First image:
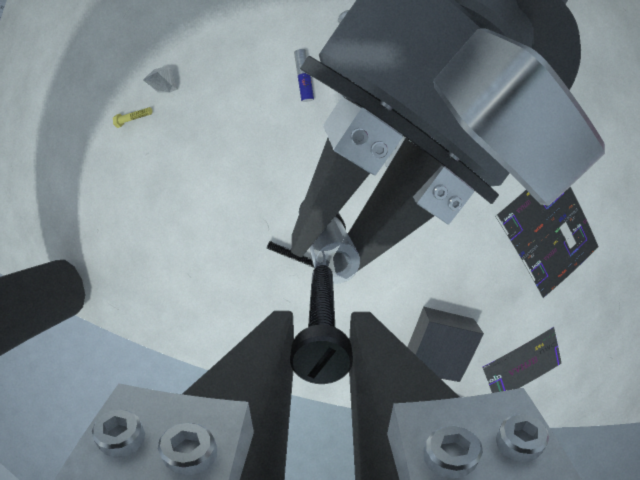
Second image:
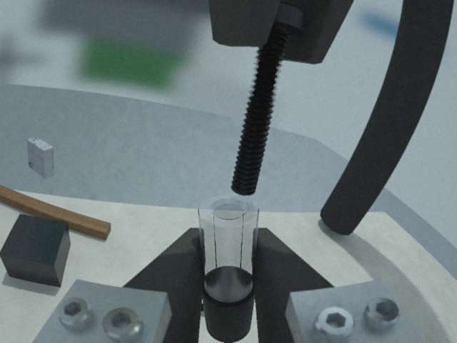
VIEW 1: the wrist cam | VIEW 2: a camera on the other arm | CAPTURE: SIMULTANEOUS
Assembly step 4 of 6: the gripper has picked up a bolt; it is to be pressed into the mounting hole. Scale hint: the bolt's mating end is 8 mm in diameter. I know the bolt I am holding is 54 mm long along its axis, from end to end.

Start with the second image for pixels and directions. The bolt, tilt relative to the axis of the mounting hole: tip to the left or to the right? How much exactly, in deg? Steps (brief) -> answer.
Tip at (242, 189)
50 mm back along its center line: (276, 20)
If it were straight, that would be at (245, 16)
The difference has a component of 30.9 px to the right
At about 3.82 px/mm, that's 30.9 / 3.82 = 8.1 mm
Its tail end leans asin(8.1 / 50) = 9° that way, so its tip points to the left
Answer: 9° left

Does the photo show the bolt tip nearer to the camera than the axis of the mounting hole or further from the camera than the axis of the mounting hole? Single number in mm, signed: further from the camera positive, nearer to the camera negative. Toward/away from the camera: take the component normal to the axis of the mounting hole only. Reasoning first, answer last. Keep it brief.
The second image: tip at (242, 189), mounting hole at (228, 208)
The first image: tip at (322, 273), mounting hole at (337, 264)
Let g be the gap along the axis, d the offset away from the second image's camera, and s the offset to the right in the second image
s ≈ 4.3 mm
In the second image it looks 5.5 mm out along the axis: 0.84 g + 0.54 d - 0.02 s = 5.5
In the first image it looks -6.8 mm across the axis (right is positive): -0.81 d - 0.59 s = -6.8
Solving: g = 3.3 mm, d = 5.3 mm
Answer: 5.3

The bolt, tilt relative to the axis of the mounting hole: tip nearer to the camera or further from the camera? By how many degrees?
0°
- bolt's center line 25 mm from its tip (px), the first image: (322, 305)
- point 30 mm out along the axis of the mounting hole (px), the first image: (354, 307)
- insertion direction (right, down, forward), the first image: [-0.13, -0.38, 0.91]
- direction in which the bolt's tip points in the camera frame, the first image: [0.01, -0.31, 0.95]
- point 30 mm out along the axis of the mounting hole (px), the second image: (228, 103)
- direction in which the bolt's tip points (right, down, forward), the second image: [-0.16, 0.90, 0.40]
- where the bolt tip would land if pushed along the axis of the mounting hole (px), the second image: (242, 199)
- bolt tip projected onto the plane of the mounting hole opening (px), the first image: (321, 269)
